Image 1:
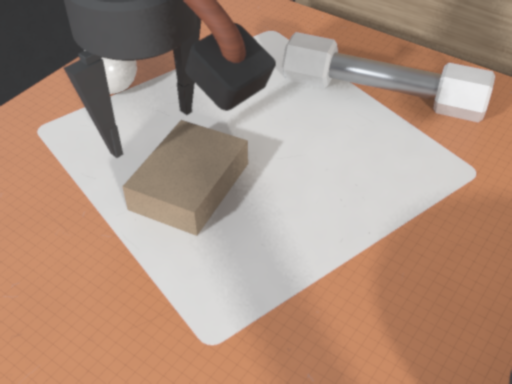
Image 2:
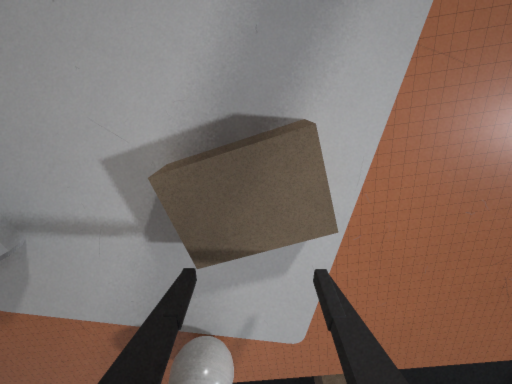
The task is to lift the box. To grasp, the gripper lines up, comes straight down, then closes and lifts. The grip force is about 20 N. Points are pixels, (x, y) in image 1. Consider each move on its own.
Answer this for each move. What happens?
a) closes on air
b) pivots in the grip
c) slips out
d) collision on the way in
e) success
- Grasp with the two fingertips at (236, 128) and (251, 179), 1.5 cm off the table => c
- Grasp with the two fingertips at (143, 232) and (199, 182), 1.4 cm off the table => d
